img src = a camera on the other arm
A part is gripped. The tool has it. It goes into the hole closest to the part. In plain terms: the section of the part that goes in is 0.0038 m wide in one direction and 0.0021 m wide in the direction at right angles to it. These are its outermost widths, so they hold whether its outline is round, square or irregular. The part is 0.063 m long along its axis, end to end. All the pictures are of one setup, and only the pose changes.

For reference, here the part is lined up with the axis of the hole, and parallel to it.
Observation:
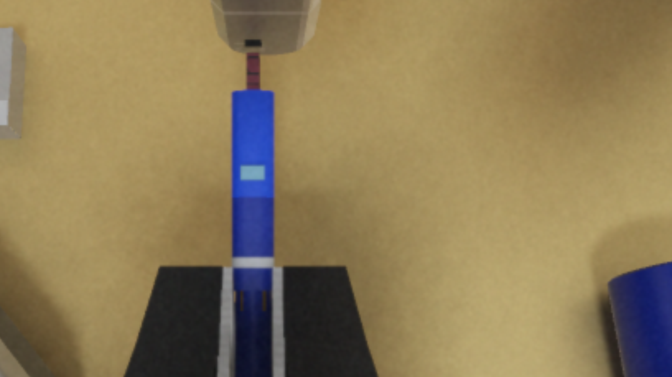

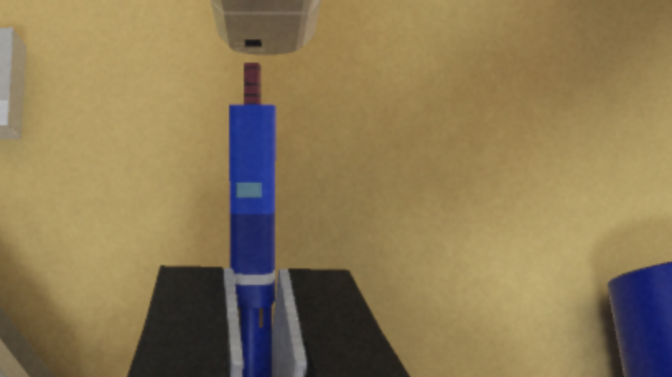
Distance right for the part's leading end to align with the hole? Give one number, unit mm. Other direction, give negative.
0.1
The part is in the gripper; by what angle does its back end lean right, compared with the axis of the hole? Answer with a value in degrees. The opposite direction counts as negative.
0
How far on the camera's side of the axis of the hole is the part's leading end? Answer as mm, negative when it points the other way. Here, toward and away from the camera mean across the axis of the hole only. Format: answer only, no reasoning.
4.9

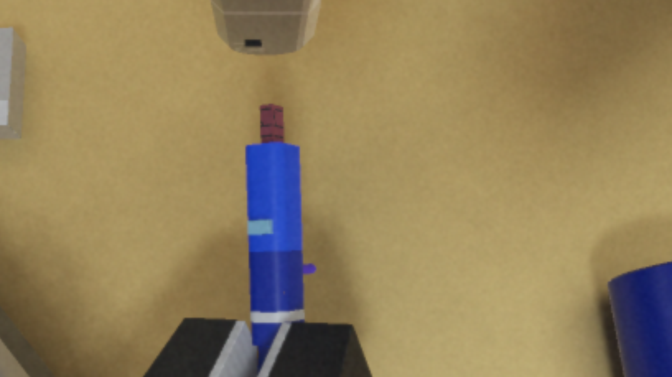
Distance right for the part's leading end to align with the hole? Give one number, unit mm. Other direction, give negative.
-2.9
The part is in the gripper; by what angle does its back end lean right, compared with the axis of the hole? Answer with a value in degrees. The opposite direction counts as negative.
2
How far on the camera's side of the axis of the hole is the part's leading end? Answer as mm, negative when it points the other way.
2.6

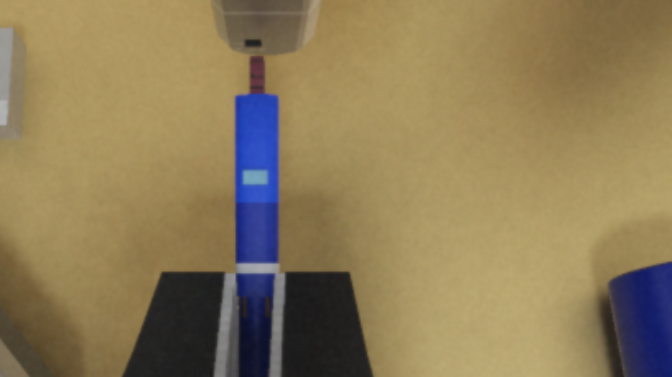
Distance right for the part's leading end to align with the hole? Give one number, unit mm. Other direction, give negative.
-0.7
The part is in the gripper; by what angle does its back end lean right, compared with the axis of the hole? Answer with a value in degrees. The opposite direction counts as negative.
0
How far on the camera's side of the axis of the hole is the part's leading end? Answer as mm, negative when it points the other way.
1.5

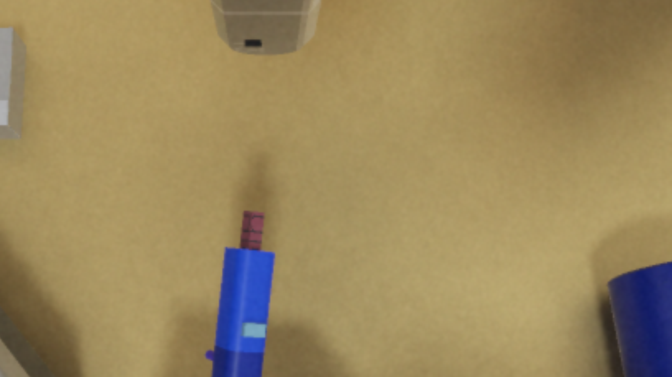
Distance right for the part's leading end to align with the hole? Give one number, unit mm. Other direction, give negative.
-0.1
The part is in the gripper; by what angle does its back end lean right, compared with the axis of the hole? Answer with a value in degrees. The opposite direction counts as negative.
-6
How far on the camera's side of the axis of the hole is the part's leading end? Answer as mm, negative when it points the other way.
-3.0

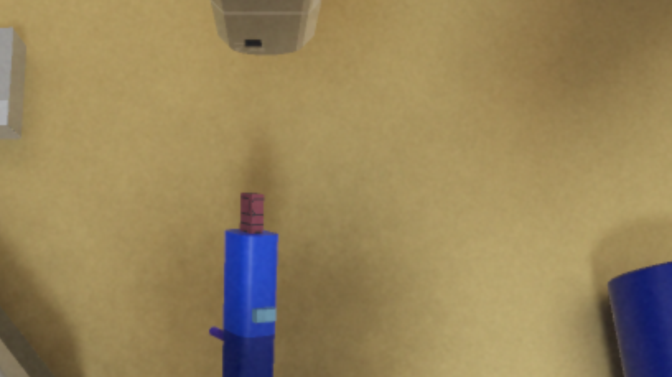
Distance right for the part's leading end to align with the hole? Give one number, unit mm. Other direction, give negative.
0.1
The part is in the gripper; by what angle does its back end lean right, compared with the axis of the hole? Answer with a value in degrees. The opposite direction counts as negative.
-2
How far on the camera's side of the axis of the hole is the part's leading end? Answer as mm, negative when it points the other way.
0.0

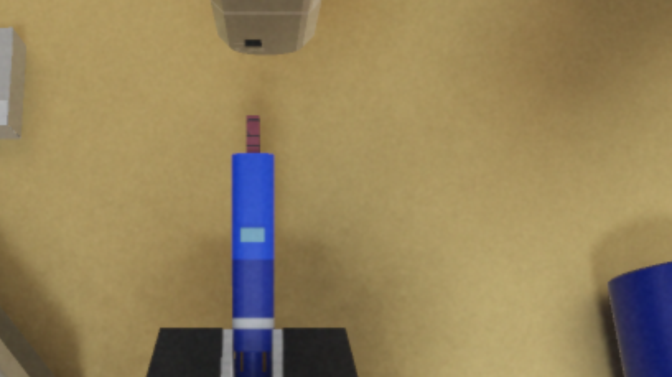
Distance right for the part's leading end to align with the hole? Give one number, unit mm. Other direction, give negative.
0.0
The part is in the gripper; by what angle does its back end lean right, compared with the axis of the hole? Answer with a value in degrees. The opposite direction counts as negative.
0
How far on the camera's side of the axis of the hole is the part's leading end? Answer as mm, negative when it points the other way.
-0.2
